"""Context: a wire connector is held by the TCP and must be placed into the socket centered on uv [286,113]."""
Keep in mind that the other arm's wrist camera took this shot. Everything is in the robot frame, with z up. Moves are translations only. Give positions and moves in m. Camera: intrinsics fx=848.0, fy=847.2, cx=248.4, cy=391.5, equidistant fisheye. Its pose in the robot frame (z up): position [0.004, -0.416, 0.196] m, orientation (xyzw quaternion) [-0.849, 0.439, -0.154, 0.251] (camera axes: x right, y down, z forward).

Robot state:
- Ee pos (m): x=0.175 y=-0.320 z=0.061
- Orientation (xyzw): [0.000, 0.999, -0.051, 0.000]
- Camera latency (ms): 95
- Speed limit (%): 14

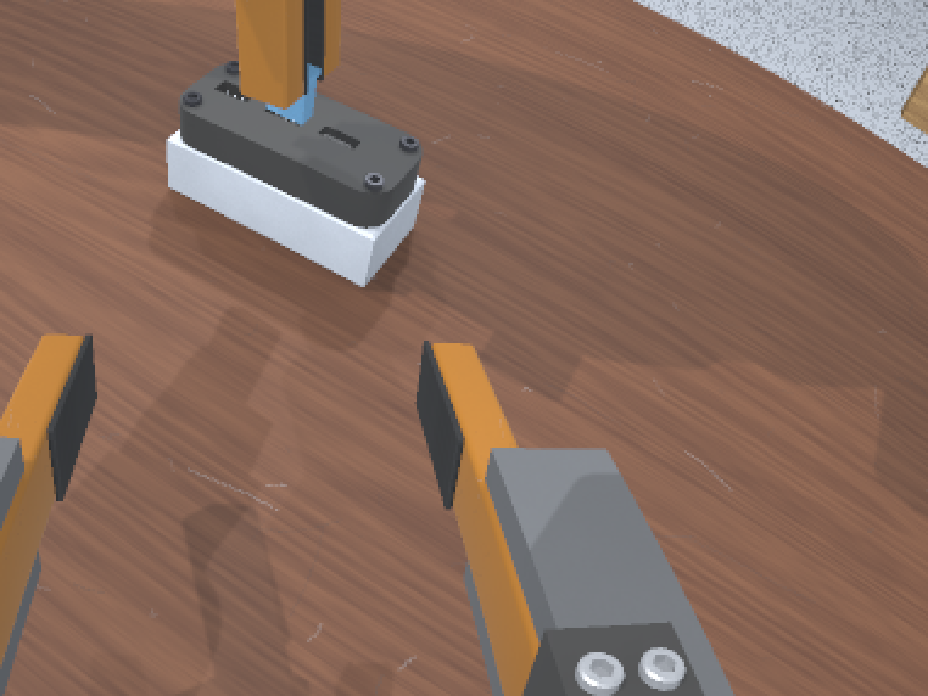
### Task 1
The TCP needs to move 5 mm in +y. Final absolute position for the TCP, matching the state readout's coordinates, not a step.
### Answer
x=0.175 y=-0.315 z=0.061
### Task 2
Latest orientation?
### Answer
[0.000, 0.999, -0.051, 0.000]
